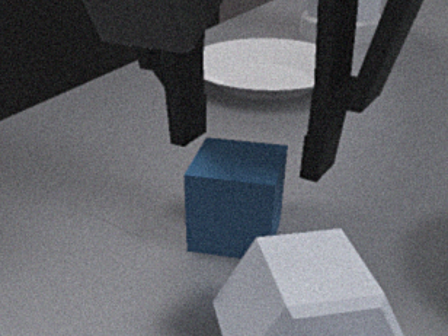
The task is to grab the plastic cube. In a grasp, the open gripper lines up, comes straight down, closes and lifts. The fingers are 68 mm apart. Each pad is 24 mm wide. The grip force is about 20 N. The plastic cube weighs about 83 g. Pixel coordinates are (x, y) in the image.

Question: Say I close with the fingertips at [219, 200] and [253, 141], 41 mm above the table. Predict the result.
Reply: It's held firmly, and lifts cleanly.
